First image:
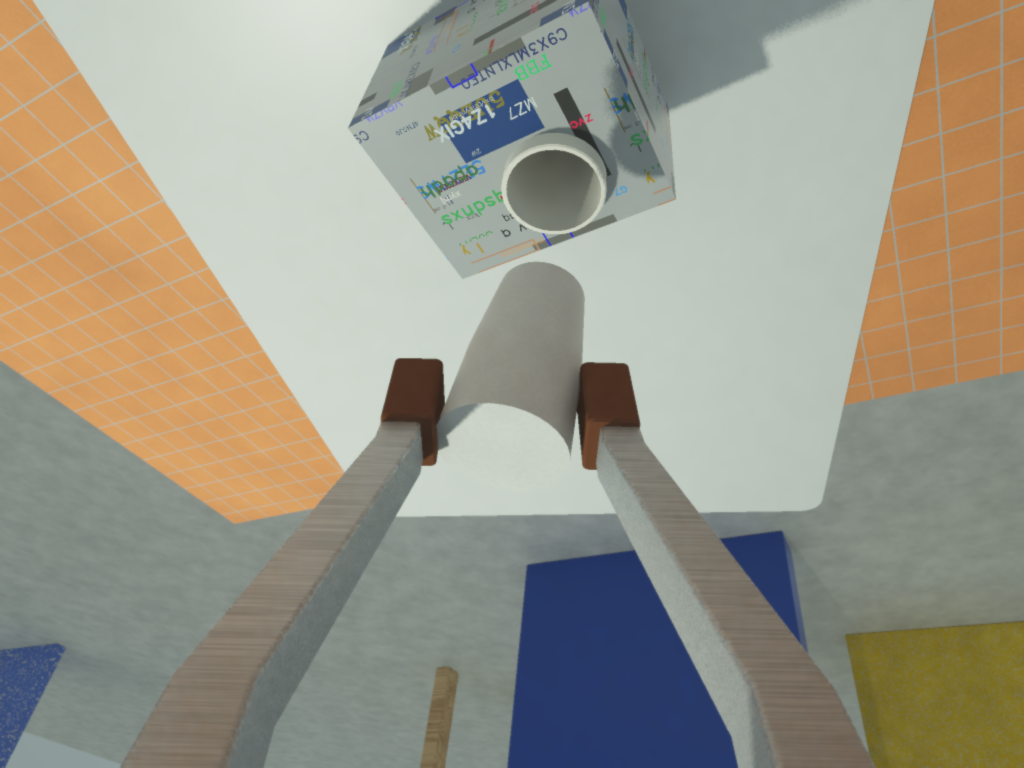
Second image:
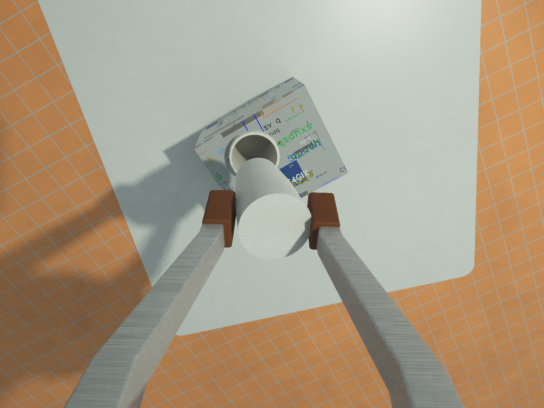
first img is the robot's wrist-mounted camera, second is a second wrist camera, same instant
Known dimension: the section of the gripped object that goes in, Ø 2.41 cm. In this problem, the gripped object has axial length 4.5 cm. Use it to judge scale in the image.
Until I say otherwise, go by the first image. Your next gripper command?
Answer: Swing the gripped object's rear end 5.5° to the right and 2.3° away from the viewer, pivoting on its tip. Move the gripped object 1 mm toward the viewer. Then guide it straight in.
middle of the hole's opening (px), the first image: (553, 192)
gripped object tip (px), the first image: (541, 296)
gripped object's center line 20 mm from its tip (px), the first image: (525, 358)
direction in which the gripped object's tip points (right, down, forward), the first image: [0.20, -0.72, 0.67]
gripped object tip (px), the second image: (257, 178)
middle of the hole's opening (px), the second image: (254, 157)
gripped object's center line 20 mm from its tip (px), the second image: (264, 197)
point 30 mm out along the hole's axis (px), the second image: (256, 175)
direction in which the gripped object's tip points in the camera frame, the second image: [-0.17, -0.43, 0.89]
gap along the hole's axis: 38 mm
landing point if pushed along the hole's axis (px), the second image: (254, 154)
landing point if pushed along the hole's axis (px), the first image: (552, 197)

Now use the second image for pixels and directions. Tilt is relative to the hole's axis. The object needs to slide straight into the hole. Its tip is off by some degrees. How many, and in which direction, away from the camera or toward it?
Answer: 3.1 degrees, toward the camera.

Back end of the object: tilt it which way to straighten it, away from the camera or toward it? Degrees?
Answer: Toward the camera, 3.1°

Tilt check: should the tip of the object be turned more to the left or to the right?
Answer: right

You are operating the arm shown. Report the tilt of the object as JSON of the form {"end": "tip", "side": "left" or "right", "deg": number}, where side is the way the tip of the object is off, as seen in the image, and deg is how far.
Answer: {"end": "tip", "side": "left", "deg": 5.1}
